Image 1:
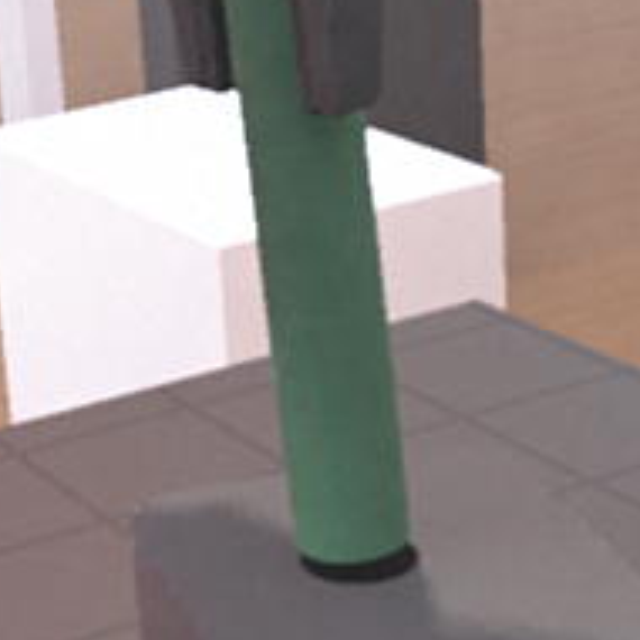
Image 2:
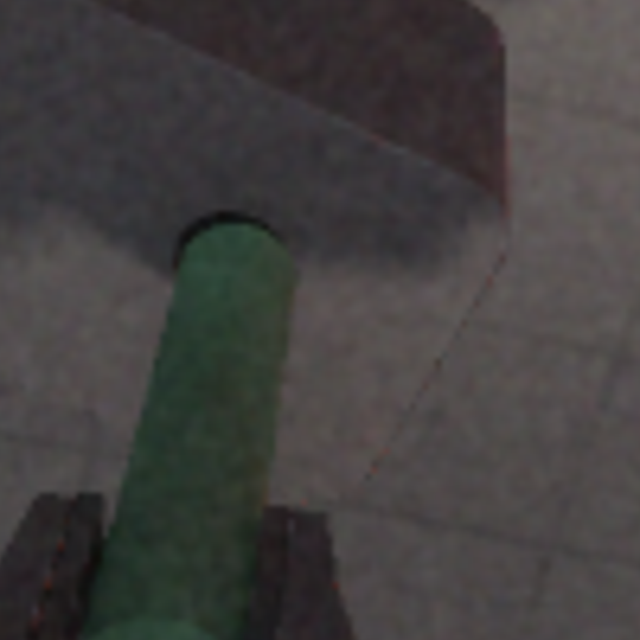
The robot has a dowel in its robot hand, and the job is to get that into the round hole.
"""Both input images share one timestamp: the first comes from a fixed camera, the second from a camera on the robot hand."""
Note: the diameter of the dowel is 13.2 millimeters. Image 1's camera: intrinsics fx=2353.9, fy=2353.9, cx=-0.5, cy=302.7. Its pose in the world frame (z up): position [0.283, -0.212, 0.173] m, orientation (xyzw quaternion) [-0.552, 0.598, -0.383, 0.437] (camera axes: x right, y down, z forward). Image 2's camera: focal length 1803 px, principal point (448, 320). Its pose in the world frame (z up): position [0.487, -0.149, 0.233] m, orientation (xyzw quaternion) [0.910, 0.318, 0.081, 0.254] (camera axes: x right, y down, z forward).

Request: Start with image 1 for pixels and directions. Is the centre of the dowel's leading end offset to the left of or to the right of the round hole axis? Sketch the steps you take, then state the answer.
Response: Tip at (353, 535), round hole at (359, 558)
Gap along the axis ≈ 2.5 mm
Pushed straight in, it lands at (354, 555)
Its miss has a component of 5.4 px to the left
Scale that way ≈ 8.85 px/mm
Offset = 5.4 / 8.85 = 0.6 mm
Answer: Left
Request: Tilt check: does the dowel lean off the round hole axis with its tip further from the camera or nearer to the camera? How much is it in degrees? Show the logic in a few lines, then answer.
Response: If it were straight, the dowel would be seen about 65° from end-on
It's seen about 64° from end-on
Its back end leans 65 - 64 = 1° nearer to the camera, so its tip points further from the camera
Answer: Further, 1 degree
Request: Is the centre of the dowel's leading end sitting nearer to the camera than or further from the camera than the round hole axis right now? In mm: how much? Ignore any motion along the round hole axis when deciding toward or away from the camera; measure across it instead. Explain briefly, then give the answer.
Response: Image 1: tip at (353, 535), round hole at (359, 558)
Image 2: tip at (238, 277), round hole at (231, 265)
Let g be the gap along the axis, d the offset away from image 1's camera, and s the offset to the right in image 1
s ≈ -0.6 mm
In image 1 it looks 2.6 mm out along the axis: 0.9 g + 0.43 d = 2.6
In image 2 it looks 1.0 mm across the axis (right is positive): 0.86 d - 0.51 s = 1.0
Solving: g = 2.5 mm, d = 0.8 mm
Answer: Further, 0.8 mm
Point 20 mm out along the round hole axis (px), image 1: (350, 395)
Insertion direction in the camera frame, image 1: [0.10, 0.94, 0.32]
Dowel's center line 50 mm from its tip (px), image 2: (187, 530)
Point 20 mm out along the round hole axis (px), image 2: (208, 358)
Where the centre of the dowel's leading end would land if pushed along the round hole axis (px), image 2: (240, 266)
